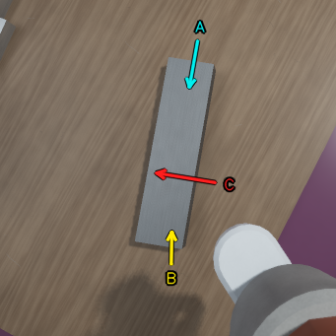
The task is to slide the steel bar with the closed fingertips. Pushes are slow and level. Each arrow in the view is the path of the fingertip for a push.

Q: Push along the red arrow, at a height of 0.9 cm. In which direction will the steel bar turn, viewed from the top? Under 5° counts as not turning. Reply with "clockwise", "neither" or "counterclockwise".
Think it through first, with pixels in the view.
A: The push goes from (215, 182) to (156, 173).
In the view, it goes mostly left.
The center of mass is at (177, 152).
The push's line passes below the center of mass.
Pushing left, below the center of mass, turns it clockwise.
Answer: clockwise
